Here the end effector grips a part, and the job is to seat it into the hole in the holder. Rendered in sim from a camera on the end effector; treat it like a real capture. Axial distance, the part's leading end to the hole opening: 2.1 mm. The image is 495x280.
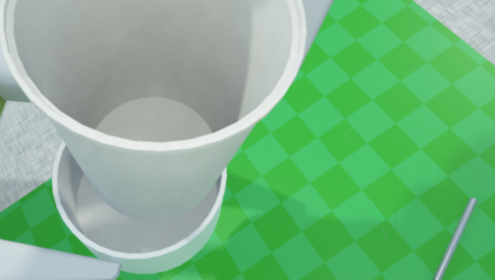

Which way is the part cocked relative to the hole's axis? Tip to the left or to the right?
Left

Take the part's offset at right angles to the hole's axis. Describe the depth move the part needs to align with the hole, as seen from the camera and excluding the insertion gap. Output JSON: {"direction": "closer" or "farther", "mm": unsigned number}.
{"direction": "closer", "mm": 4}

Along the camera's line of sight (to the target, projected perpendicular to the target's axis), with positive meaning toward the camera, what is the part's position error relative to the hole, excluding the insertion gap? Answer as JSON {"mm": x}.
{"mm": -4}
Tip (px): [153, 154]
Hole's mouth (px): [140, 170]

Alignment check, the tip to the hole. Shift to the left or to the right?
Left
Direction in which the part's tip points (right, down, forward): [-0.11, 0.43, 0.90]
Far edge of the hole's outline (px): [124, 99]
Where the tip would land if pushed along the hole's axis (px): [154, 156]
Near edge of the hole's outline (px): [158, 250]
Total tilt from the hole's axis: 4 degrees
